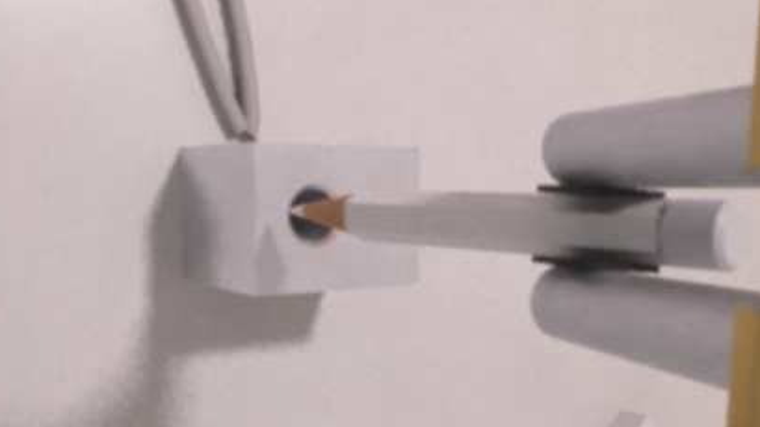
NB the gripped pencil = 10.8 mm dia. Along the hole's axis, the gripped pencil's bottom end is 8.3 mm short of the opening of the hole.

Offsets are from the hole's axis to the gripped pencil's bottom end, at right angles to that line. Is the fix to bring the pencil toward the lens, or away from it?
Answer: Away from the lens, 11.0 mm.
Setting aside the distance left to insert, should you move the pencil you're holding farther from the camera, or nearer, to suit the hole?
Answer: Farther
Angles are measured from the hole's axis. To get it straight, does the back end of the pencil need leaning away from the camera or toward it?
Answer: Toward the camera
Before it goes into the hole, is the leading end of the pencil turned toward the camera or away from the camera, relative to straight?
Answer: toward
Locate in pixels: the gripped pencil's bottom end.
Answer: (291, 210)
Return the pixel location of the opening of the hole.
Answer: (315, 215)
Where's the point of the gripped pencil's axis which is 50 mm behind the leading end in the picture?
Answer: (457, 220)
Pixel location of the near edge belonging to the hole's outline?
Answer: (292, 213)
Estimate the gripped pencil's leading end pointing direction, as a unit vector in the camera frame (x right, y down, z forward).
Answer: [-0.72, -0.05, 0.69]
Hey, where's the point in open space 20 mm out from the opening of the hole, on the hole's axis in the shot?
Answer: (360, 218)
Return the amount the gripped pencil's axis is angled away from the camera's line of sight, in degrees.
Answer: 38°
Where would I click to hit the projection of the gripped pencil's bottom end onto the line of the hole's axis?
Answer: (333, 216)
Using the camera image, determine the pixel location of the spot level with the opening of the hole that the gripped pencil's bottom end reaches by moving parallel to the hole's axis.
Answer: (274, 209)
